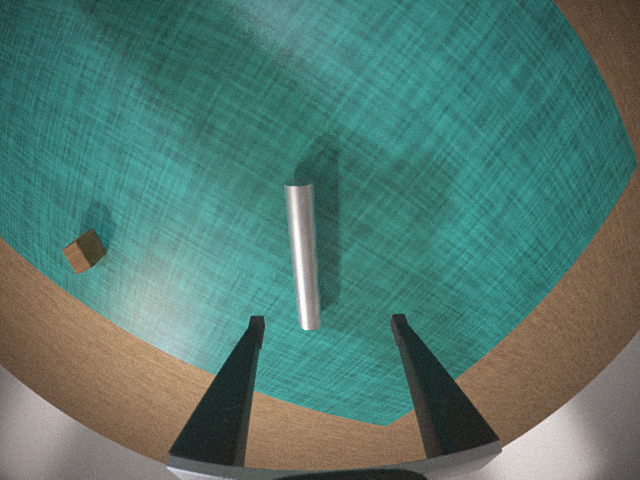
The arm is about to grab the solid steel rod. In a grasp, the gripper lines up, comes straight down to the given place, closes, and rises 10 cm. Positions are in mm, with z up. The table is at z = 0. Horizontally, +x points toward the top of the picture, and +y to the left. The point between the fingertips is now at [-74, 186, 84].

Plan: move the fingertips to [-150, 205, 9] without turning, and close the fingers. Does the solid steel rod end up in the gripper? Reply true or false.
false
